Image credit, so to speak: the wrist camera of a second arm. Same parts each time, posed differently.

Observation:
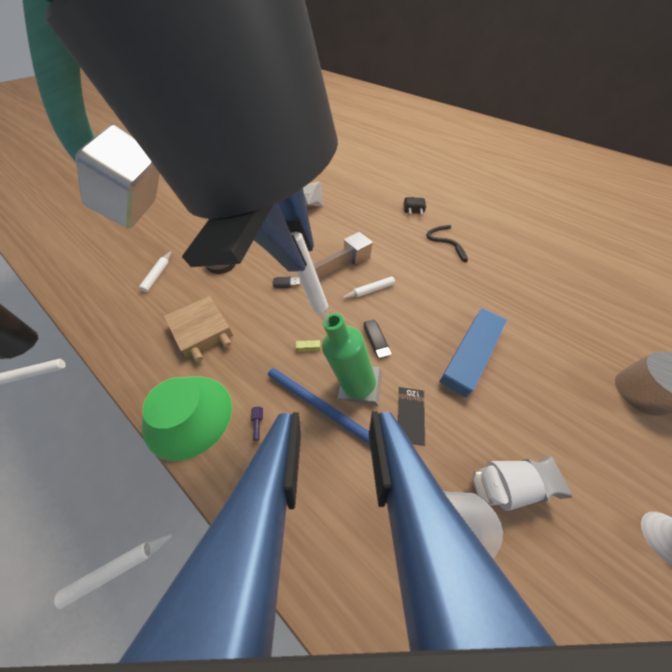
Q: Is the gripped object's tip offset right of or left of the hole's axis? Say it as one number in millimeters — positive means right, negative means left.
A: -4.8
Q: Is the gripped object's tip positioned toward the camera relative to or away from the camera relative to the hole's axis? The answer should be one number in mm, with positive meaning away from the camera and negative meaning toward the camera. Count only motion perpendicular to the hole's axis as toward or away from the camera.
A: -2.7
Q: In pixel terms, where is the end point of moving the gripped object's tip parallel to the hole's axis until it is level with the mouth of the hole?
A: (328, 326)
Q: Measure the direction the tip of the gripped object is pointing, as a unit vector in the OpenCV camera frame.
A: [0.24, 0.63, 0.74]
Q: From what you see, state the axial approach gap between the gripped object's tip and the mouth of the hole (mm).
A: 1.6 mm

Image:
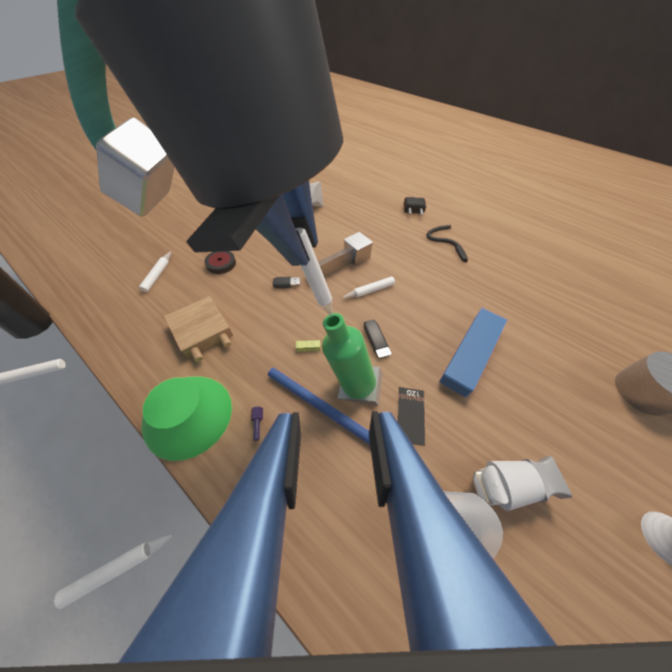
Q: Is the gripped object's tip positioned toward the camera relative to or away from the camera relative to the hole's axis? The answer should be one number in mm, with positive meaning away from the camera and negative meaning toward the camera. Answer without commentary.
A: 4.8
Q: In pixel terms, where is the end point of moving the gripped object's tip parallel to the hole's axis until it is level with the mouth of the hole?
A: (331, 316)
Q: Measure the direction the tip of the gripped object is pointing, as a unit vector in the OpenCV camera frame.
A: [0.27, 0.59, 0.76]
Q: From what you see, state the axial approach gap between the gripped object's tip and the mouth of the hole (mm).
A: 0.2 mm

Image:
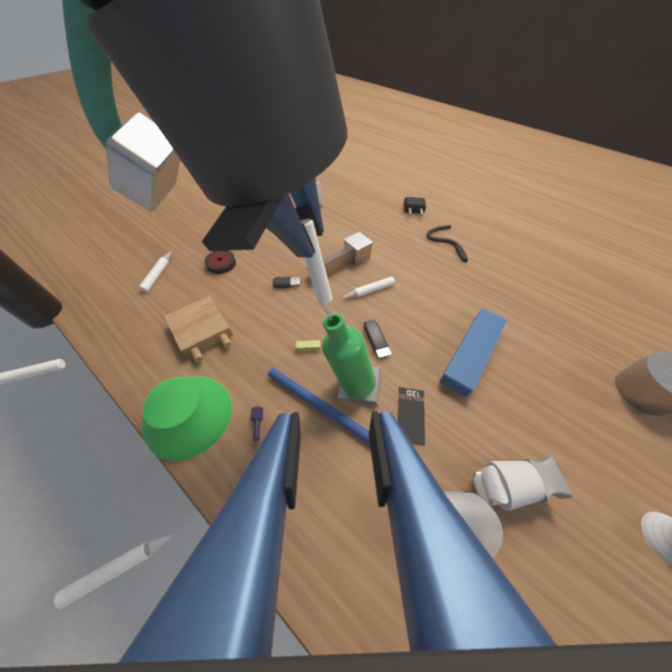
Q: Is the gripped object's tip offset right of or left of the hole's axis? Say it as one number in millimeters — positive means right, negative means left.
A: -1.3
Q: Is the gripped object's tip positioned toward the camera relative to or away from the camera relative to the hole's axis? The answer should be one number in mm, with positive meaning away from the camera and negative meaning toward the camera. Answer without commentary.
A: 0.9
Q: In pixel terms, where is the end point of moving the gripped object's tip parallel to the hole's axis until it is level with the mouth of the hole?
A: (331, 321)
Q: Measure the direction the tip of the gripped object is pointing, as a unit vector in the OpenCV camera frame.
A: [0.20, 0.74, 0.64]
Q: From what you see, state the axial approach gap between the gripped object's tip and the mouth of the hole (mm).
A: 1.4 mm

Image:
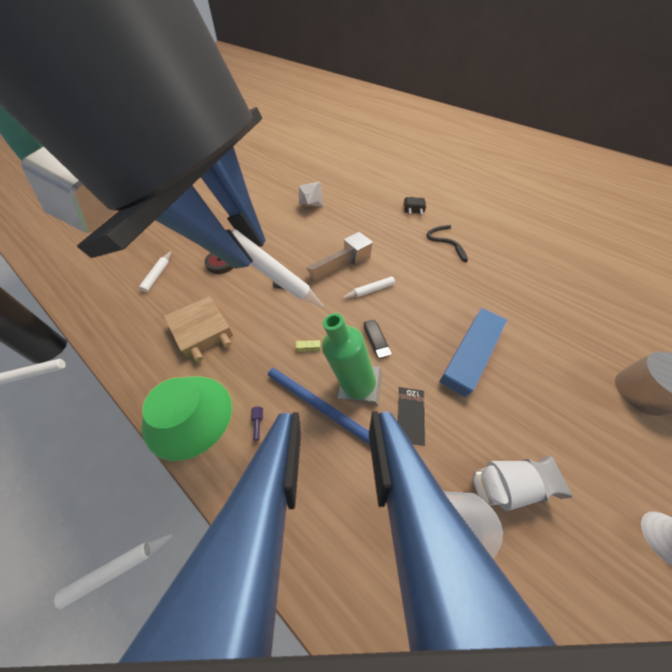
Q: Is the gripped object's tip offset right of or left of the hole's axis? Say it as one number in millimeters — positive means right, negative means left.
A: -2.7
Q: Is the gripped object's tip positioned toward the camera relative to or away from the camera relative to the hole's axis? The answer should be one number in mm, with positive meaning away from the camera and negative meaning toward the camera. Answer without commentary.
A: -2.3
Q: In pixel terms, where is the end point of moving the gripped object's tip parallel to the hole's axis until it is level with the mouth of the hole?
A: (330, 324)
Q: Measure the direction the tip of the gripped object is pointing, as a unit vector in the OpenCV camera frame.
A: [0.66, 0.45, 0.60]
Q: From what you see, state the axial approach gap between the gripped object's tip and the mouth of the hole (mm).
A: 20.3 mm

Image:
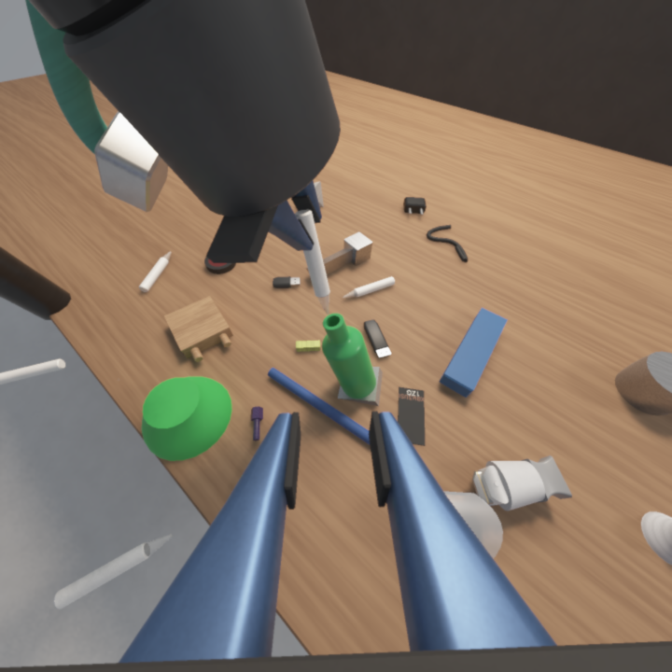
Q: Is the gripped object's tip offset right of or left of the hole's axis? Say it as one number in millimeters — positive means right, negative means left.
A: -1.5
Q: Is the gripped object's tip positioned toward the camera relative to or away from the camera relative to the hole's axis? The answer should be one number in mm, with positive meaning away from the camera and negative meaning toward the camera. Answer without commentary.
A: 3.9
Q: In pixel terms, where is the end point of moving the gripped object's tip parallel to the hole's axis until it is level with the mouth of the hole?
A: (329, 318)
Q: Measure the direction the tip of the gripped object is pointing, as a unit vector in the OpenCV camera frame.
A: [0.19, 0.77, 0.62]
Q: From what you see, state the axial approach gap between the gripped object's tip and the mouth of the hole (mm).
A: 5.4 mm

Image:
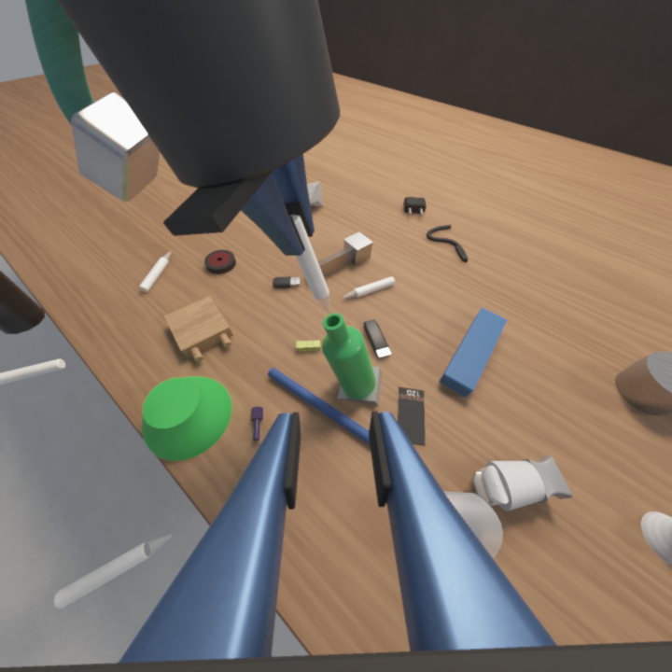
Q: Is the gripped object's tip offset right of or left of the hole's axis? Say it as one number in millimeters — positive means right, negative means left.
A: 0.0
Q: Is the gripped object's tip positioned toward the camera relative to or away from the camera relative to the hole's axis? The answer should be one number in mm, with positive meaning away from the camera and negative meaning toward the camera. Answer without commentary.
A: 0.0
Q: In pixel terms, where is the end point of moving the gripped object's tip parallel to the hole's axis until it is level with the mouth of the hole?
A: (332, 321)
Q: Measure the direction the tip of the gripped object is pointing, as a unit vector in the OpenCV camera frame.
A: [0.26, 0.59, 0.76]
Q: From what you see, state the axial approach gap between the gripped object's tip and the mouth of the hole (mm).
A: 10.9 mm

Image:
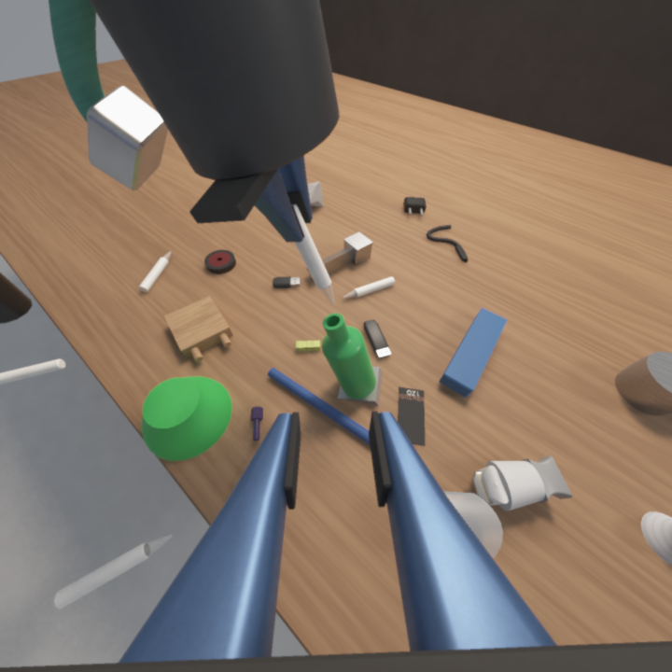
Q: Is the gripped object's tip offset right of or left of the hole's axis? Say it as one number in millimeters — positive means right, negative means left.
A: 5.4
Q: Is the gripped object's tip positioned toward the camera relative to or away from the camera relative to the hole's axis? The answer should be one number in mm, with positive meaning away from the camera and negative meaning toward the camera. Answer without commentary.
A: 7.6
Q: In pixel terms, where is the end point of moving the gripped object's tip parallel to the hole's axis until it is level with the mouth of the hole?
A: (336, 312)
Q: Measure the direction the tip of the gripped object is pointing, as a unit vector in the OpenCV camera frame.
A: [0.36, 0.70, 0.62]
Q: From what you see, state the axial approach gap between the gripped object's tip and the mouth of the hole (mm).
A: 8.8 mm

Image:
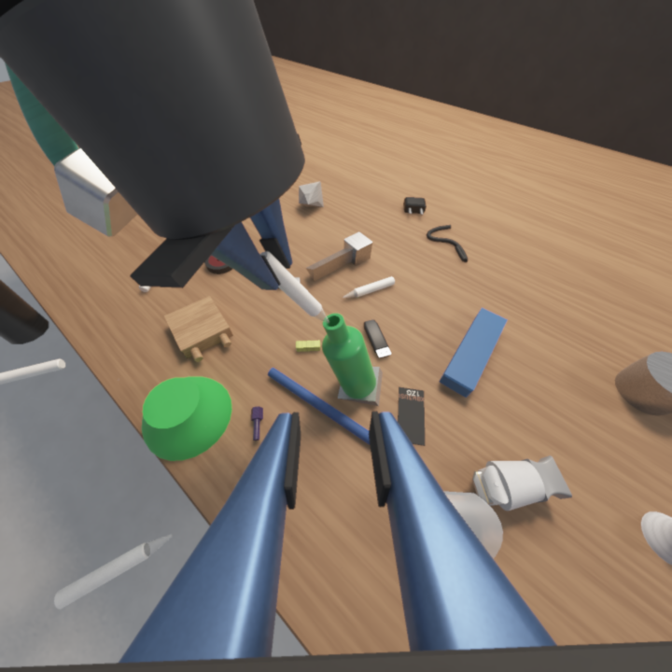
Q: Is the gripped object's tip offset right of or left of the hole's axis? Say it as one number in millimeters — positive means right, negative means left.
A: -3.8
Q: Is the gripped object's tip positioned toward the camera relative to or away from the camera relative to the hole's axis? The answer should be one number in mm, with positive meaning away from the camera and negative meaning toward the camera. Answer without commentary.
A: -1.4
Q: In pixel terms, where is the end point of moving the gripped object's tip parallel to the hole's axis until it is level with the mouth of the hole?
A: (328, 324)
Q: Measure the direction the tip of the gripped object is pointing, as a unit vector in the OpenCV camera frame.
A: [0.47, 0.44, 0.76]
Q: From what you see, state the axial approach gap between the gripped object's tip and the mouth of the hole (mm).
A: 2.4 mm
